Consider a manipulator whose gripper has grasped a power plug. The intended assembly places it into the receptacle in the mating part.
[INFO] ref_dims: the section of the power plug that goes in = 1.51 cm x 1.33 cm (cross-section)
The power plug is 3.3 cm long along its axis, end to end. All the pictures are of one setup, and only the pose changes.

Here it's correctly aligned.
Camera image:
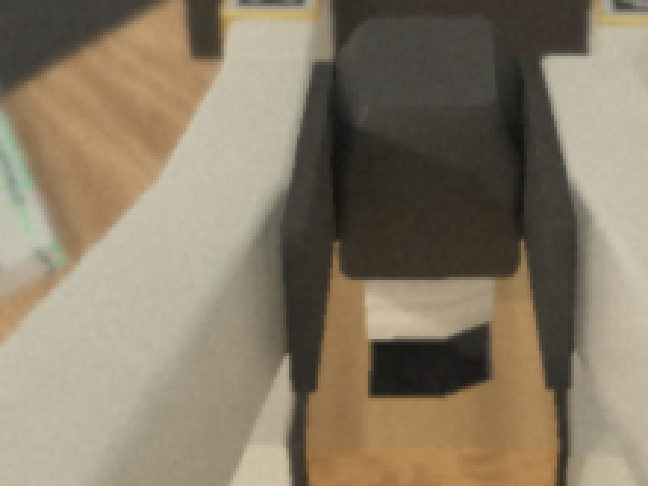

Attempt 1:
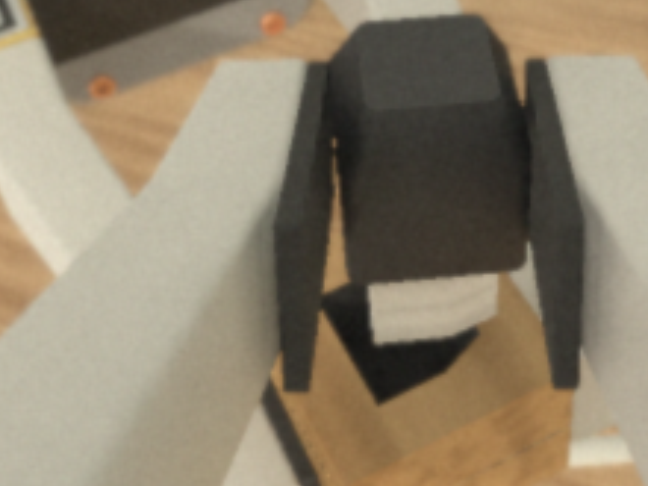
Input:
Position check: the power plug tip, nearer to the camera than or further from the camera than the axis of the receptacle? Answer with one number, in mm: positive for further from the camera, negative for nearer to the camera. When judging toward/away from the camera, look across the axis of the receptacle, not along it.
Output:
2.5

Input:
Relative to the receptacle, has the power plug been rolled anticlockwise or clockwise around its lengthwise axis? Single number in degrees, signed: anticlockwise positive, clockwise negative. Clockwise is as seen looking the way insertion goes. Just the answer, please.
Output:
-22

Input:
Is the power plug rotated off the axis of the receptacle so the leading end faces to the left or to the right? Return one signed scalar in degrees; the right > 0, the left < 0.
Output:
-3

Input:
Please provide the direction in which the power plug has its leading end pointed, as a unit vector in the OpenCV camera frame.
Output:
[0.01, 0.72, 0.69]

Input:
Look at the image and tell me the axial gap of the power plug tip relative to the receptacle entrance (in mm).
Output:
3.4 mm

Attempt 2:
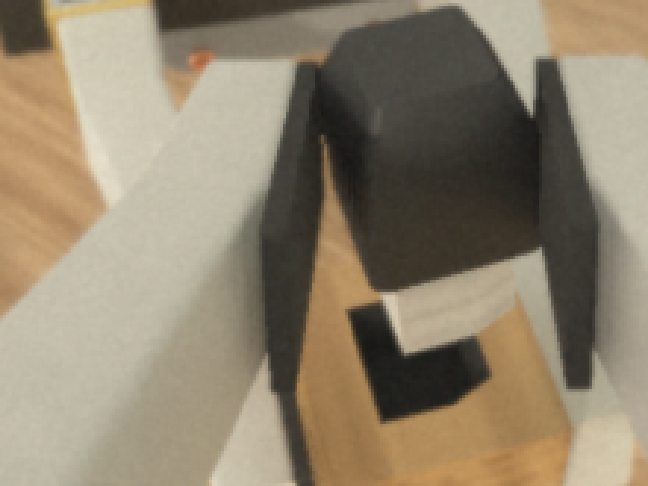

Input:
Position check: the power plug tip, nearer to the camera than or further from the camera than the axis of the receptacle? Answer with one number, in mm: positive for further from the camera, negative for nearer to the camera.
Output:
0.6

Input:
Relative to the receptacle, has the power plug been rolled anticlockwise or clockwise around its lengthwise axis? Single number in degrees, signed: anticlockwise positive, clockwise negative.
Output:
0

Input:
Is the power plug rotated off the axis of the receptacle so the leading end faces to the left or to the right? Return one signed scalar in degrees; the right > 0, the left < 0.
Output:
7

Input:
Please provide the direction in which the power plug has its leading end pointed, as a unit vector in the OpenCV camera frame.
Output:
[0.08, 0.75, 0.66]

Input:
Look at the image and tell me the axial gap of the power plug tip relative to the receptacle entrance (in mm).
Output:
12.2 mm

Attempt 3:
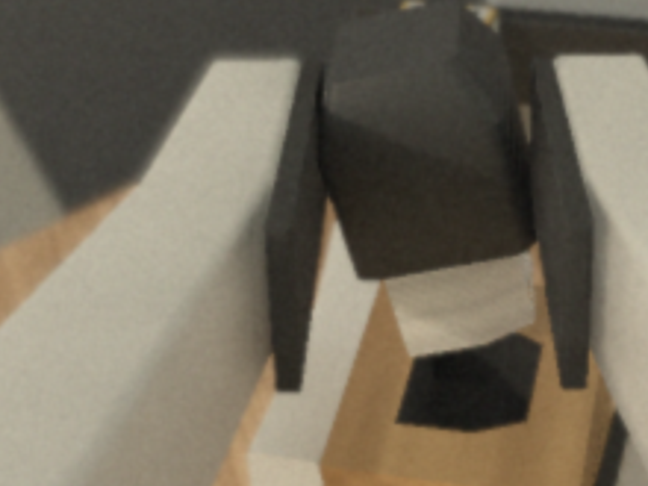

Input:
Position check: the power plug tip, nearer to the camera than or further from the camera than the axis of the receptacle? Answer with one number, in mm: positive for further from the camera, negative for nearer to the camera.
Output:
2.5

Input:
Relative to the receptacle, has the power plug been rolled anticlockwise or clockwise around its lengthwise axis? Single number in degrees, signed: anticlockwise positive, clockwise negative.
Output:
12

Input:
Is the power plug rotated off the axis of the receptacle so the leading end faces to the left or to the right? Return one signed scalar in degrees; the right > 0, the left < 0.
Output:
9

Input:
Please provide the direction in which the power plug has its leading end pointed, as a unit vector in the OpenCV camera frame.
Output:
[0.25, 0.83, 0.51]

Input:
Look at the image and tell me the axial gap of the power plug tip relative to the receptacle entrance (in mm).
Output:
9.0 mm

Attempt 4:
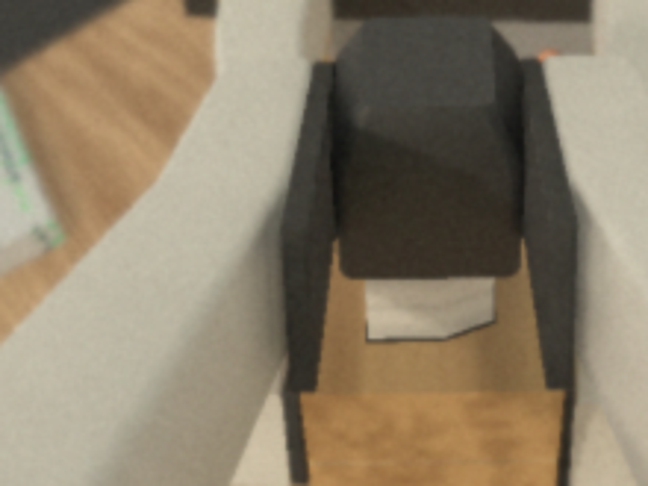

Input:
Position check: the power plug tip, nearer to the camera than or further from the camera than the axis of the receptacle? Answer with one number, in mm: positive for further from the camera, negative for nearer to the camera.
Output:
-0.1

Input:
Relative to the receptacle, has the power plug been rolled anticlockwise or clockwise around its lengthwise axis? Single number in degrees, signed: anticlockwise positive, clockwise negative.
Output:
0

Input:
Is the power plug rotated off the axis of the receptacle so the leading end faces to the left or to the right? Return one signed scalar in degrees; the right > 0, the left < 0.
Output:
0

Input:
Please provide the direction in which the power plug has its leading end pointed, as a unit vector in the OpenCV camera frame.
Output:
[0.02, 0.72, 0.70]

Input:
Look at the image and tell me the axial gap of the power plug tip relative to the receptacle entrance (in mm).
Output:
0.2 mm

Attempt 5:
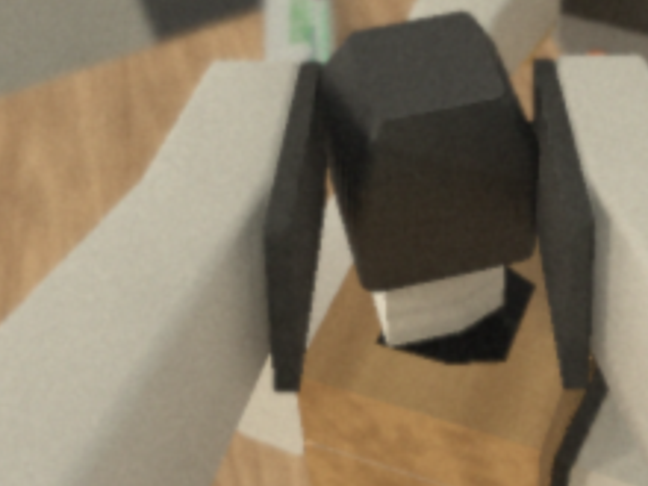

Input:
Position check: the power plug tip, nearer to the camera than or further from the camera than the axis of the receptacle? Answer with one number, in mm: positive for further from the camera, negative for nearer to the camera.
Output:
2.8

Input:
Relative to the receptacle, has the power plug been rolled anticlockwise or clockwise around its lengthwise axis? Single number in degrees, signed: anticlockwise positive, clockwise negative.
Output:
35

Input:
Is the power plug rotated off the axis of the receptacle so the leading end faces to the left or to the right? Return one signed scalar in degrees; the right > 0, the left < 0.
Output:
0

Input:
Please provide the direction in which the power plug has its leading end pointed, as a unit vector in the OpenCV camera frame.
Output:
[0.02, 0.70, 0.71]

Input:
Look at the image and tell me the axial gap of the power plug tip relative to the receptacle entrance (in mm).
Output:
0.9 mm

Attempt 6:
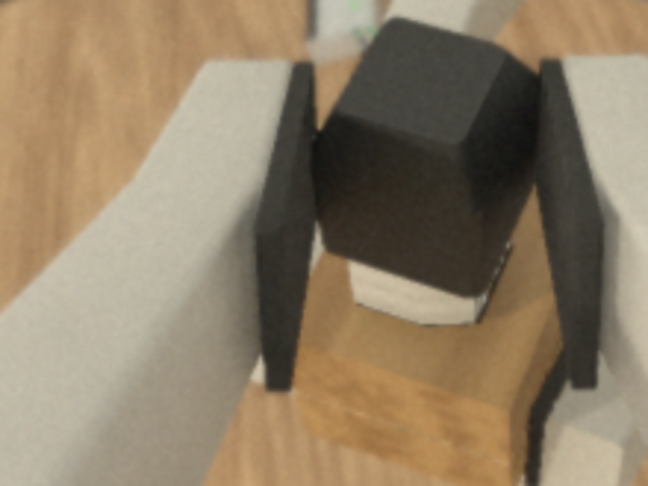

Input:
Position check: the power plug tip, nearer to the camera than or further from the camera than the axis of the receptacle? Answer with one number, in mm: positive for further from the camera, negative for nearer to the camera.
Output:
-1.5

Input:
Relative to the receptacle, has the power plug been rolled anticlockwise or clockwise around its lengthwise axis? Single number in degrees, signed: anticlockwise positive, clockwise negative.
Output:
-1

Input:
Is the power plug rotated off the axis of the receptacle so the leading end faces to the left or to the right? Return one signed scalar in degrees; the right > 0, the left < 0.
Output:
-1

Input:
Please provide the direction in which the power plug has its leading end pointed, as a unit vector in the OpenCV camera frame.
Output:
[0.05, 0.61, 0.79]

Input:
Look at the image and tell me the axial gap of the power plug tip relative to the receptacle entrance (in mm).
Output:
2.3 mm
